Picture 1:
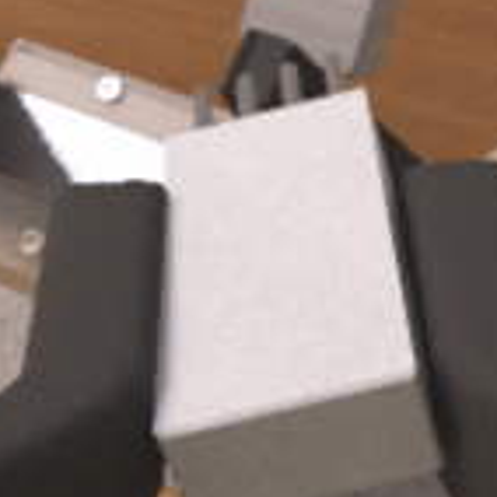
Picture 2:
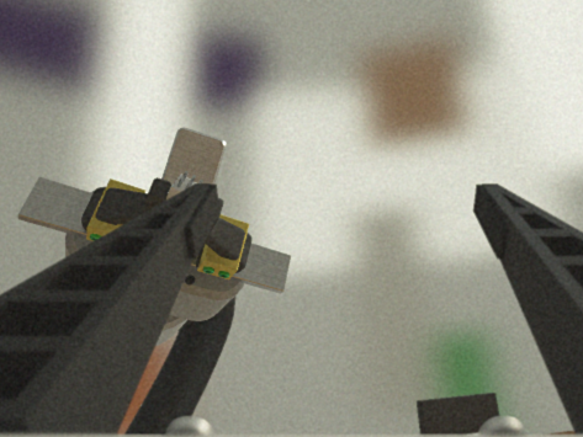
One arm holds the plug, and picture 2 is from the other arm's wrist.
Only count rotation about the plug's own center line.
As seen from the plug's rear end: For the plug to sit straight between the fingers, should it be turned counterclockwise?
no
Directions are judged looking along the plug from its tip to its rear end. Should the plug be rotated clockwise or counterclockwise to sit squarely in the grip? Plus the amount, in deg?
12 degrees counterclockwise
